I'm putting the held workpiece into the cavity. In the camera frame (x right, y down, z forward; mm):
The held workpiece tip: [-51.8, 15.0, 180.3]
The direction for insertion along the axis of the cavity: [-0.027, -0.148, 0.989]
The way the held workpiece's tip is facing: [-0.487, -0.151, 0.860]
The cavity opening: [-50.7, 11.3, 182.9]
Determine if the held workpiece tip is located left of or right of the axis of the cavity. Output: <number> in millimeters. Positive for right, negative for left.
-1.1
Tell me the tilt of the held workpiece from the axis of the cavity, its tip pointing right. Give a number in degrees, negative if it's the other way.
-28
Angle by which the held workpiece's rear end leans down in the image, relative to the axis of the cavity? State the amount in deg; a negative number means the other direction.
1
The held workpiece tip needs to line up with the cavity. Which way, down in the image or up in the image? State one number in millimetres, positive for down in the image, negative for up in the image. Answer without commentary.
-3.2
